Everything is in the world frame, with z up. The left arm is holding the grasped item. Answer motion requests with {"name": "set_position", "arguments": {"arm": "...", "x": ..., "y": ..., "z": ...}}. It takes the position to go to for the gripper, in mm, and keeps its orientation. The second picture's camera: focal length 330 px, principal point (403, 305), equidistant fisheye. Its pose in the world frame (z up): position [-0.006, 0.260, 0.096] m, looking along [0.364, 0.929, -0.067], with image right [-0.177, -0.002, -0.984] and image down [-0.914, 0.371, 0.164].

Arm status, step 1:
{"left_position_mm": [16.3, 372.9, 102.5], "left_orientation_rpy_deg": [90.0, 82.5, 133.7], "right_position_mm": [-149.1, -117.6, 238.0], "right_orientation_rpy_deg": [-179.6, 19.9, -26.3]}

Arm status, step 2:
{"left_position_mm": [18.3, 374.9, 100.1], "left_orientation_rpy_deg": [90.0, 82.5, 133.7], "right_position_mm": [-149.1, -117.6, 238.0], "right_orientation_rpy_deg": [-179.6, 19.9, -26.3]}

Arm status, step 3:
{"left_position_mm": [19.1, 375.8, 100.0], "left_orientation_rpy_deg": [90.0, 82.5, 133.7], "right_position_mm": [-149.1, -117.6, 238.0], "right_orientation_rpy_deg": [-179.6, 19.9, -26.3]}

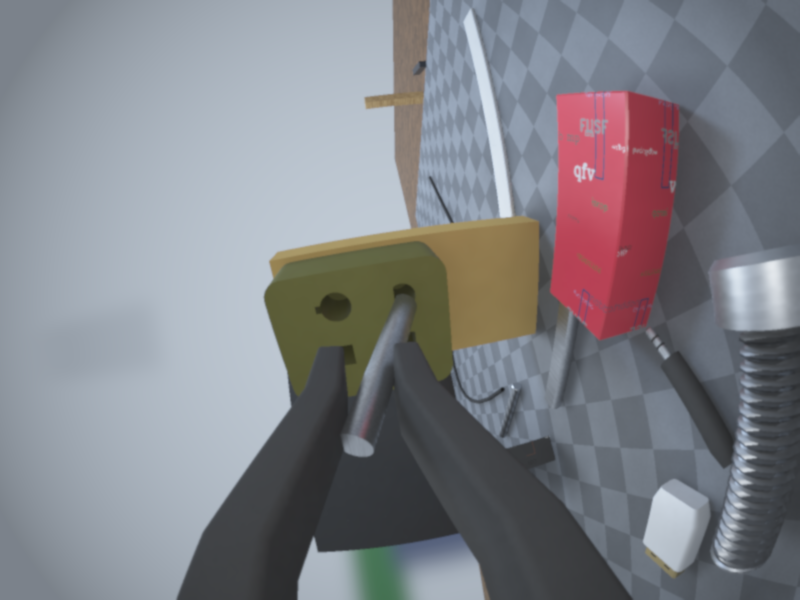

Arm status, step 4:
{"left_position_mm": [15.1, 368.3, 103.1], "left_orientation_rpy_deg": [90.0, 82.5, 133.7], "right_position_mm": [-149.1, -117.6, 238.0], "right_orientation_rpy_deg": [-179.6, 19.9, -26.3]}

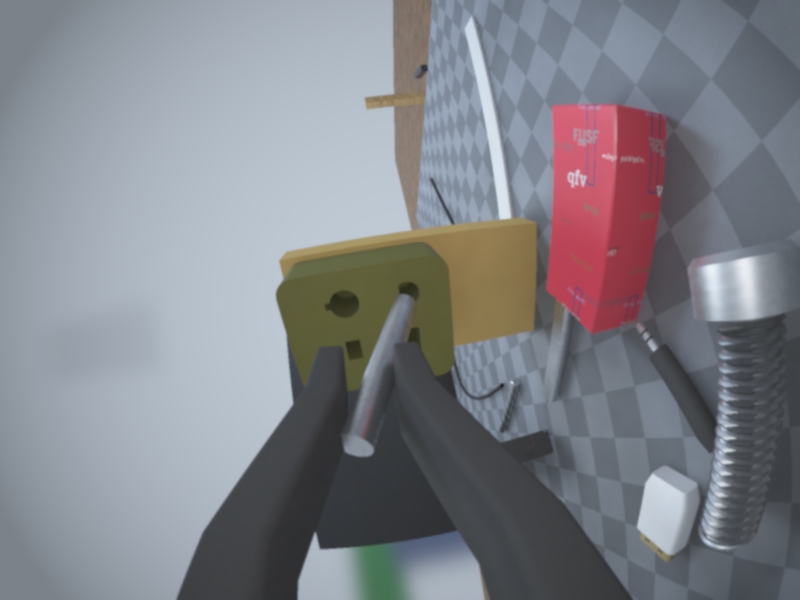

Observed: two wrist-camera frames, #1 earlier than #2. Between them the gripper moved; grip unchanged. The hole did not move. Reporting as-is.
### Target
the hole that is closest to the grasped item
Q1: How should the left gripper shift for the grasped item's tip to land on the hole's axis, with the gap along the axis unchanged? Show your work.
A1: Now at [15.1, 368.3, 103.1]
Move by [0.3, -0.3, -3.0]
x: 15.1 + 0.3 = 15.4
y: 368.3 - 0.3 = 368.0
z: 103.1 - 3.0 = 100.1
=> {"name": "set_position", "arguments": {"arm": "left", "x": 15.4, "y": 368.0, "z": 100.1}}
